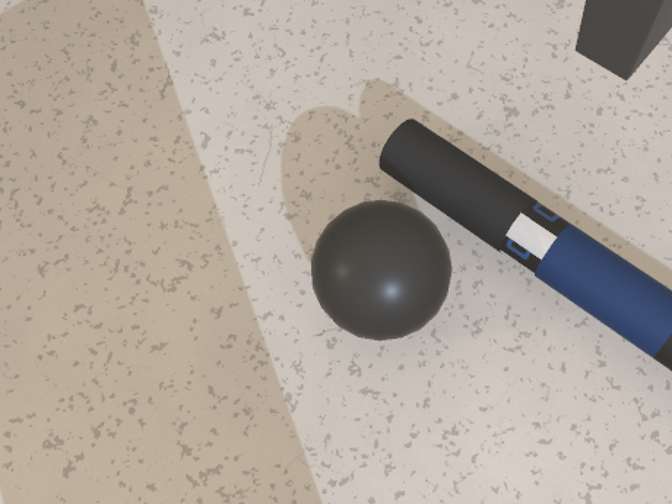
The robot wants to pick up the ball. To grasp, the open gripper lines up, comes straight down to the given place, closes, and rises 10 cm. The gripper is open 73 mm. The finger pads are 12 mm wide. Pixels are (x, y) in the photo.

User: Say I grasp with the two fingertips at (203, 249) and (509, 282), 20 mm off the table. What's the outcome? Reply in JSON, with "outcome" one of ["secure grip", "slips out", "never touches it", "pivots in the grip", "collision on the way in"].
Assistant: {"outcome": "secure grip"}
